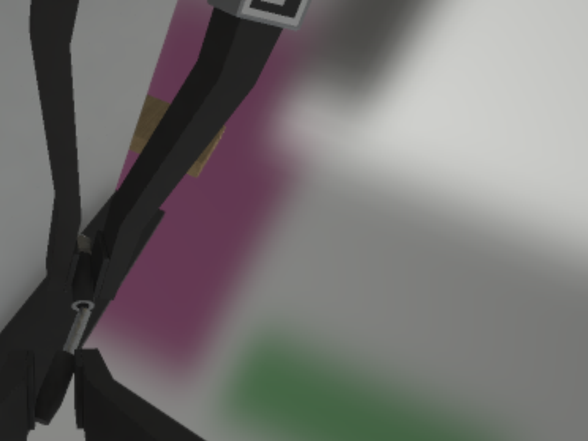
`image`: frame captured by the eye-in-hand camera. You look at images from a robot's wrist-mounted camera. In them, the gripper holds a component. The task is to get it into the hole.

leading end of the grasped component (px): [85, 309]
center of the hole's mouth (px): [82, 305]
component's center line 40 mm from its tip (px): [41, 419]
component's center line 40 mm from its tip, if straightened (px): [89, 428]
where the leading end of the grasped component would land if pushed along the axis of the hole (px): [85, 304]
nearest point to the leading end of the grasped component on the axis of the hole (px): [83, 311]
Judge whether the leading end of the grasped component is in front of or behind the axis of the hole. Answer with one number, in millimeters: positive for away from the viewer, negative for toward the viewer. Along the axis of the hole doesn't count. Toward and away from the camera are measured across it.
-1.1
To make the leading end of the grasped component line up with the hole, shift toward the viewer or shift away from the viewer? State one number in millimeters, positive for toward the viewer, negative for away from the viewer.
-1.1
